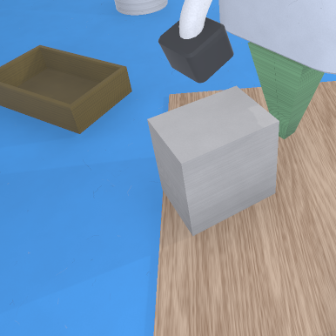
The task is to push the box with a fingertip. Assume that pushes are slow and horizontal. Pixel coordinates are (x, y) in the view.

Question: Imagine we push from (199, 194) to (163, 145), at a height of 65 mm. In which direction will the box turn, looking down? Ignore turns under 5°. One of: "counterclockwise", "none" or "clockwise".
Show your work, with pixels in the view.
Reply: In the view, it goes mostly up.
The center of mass is at (215, 158). Projected to the push's height, it's at (213, 133).
The push's line passes left of the center of mass.
Pushing up, left of the center of mass, turns it clockwise.
Answer: clockwise
